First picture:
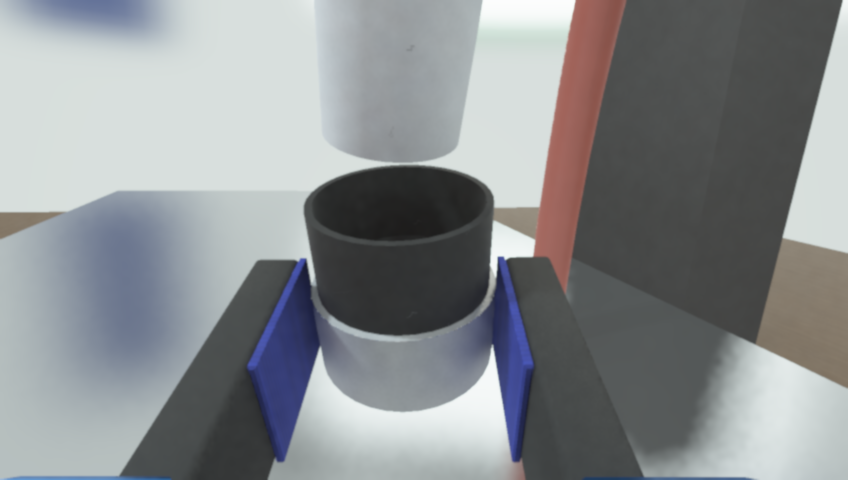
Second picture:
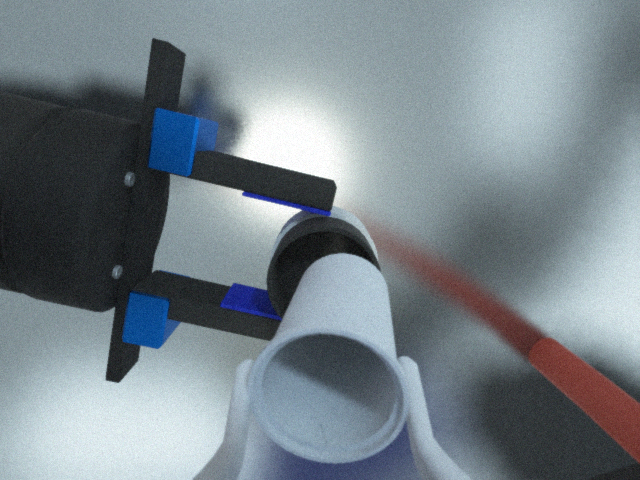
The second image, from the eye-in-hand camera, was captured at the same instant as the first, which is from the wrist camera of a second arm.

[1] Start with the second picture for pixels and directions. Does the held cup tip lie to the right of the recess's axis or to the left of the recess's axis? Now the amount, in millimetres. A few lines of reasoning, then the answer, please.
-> Tip at [342, 295], recess at [324, 283]
Gap along the axis ≈ 11.9 mm
Pushed straight in, it lands at [341, 283]
Its miss has a component of 16.9 px to the right
Scale that way ≈ 2.99 px/mm
Offset = 16.9 / 2.99 = 5.7 mm
Final answer: 5.7 mm right
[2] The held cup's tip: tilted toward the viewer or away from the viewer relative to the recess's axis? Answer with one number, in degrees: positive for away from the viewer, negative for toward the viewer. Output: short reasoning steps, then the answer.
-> If it were straight, the held cup would be seen about 21° from end-on
It's seen about 26° from end-on
Its rear end leans 26 - 21 = 5° away from the viewer, so its tip points toward the viewer
Final answer: -5
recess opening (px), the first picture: [399, 197]
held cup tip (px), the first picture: [391, 132]
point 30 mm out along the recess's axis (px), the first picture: [390, 37]
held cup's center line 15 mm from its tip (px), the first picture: [395, 54]
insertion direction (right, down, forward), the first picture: [0.02, 0.87, 0.50]
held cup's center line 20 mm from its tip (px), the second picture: [337, 329]
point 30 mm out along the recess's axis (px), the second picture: [324, 320]
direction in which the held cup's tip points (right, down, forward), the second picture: [0.11, -0.32, 0.94]
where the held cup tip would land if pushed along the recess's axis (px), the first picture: [394, 187]
